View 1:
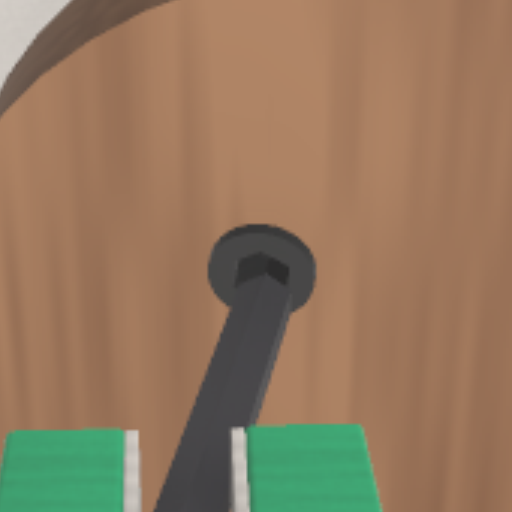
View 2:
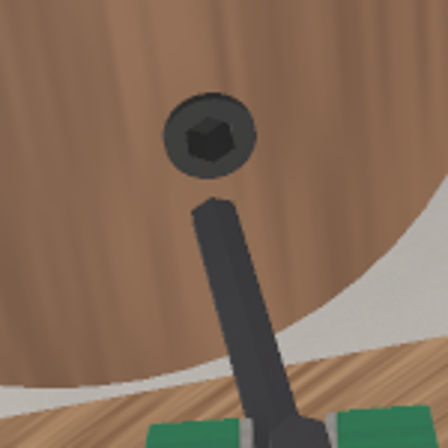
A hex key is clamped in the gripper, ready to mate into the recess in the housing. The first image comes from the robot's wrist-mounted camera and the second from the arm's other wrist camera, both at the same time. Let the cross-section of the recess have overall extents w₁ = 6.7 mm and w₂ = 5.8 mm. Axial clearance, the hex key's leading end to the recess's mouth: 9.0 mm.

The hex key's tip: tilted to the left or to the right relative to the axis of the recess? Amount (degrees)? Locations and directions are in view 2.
1 degree left
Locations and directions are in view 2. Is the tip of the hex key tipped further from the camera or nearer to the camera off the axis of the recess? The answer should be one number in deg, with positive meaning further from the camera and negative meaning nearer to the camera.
-12
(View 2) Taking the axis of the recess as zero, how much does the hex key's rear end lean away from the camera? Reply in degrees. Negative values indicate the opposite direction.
12
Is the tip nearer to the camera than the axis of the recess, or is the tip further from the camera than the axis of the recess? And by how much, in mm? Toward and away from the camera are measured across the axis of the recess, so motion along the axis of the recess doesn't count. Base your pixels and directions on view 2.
4.3 mm further
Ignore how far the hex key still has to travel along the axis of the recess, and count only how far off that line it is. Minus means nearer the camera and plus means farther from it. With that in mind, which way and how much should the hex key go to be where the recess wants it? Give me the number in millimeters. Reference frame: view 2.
-4.3 mm
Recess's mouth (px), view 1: [260, 276]
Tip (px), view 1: [265, 298]
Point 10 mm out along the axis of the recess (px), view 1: [249, 339]
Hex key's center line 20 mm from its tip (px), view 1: [229, 401]
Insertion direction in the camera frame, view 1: [0.15, -0.55, 0.82]
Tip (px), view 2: [213, 212]
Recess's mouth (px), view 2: [210, 139]
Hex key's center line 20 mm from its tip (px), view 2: [249, 340]
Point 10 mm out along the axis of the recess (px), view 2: [222, 183]
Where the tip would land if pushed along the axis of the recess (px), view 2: [203, 172]
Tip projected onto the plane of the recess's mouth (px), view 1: [275, 243]
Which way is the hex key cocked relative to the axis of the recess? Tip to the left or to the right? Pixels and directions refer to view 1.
Right
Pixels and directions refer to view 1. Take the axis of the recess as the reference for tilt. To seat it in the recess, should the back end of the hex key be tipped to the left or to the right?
right
